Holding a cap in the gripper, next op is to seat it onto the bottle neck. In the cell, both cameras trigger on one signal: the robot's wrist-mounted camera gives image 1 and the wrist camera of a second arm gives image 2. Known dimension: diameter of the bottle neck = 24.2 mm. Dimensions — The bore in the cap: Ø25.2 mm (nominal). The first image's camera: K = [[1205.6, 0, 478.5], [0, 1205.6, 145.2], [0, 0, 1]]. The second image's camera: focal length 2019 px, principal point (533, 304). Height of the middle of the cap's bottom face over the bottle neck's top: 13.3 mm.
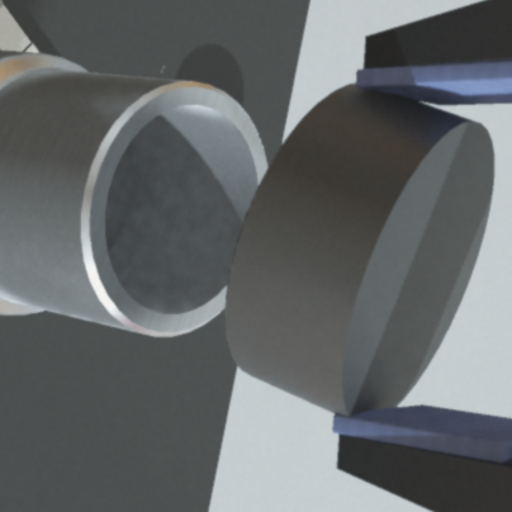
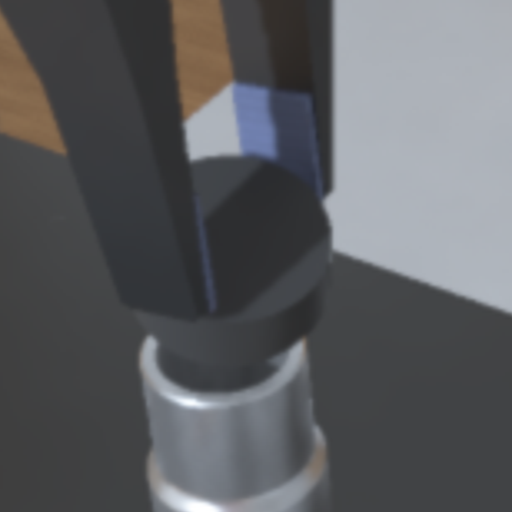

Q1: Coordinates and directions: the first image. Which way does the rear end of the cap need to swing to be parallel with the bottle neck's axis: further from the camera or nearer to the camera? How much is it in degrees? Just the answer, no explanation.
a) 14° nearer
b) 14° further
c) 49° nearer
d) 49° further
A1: a
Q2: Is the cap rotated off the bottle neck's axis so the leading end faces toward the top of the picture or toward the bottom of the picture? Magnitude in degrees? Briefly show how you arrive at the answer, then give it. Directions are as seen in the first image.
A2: Leading end at (314, 229)
10 mm back along its center line: (412, 268)
If it were straight, that would be at (405, 244)
The difference has a component of 22.9 px toward the bottom of the picture
At about 11.56 px/mm, that's 22.9 / 11.56 = 2.0 mm
Its rear end leans asin(2.0 / 10) = 12° that way, so its leading end points toward the top of the picture
So: Up, 12°
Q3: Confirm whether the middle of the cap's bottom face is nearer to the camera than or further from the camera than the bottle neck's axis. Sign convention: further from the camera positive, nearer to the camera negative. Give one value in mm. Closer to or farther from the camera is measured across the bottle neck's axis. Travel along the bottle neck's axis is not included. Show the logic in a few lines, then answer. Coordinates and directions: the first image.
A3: The first image: leading end at (314, 229), bottle neck at (187, 209)
The second image: leading end at (229, 283), bottle neck at (223, 349)
Let g be the gap along the axis, d the offset away from the first image's camera, and s the offset downward in the first image
s ≈ -0.1 mm
In the first image it looks 11.4 mm out along the axis: 0.72 g + 0.7 d = 11.4
In the second image it looks 9.1 mm out along the axis: 0.77 g - 0.4 d - 0.5 s = 9.1
Solving: g = 13.2 mm, d = 2.7 mm
So: 2.7
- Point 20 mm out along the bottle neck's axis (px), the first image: (357, 237)
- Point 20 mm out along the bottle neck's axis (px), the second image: (208, 240)
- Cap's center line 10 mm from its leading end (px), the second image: (229, 241)
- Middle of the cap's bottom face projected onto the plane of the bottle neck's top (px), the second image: (238, 354)
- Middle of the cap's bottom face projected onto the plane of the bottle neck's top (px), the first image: (207, 211)
